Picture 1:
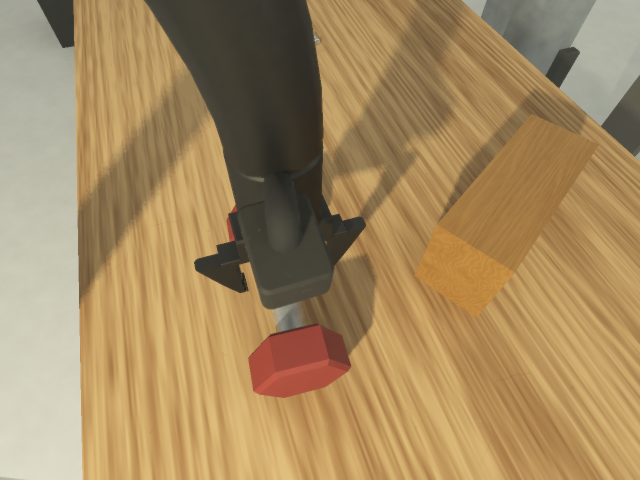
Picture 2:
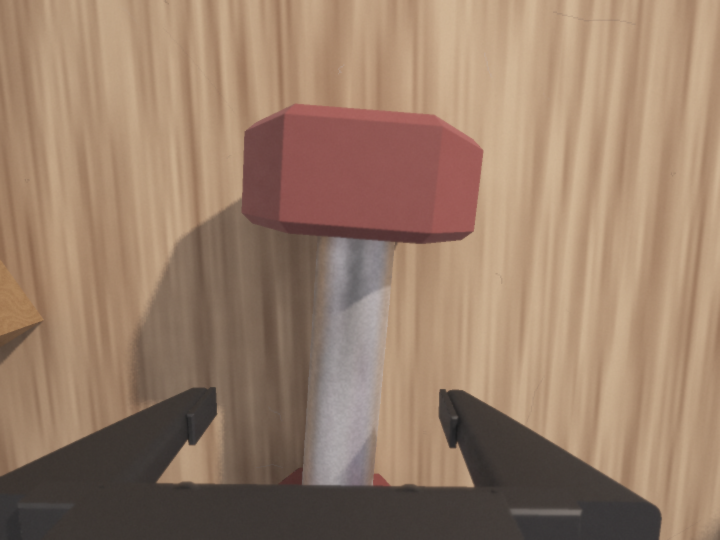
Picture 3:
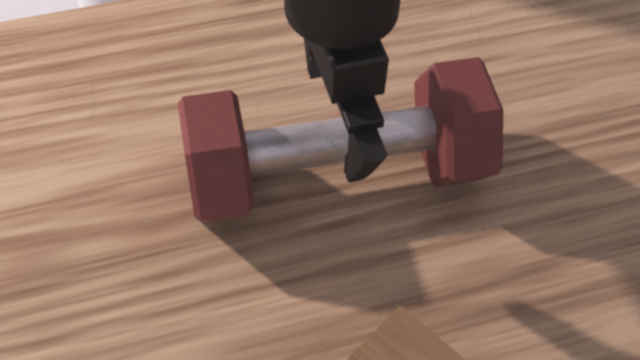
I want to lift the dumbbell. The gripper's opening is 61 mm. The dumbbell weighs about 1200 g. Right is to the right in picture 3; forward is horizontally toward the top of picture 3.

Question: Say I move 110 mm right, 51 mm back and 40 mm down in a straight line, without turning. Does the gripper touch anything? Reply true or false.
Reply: true
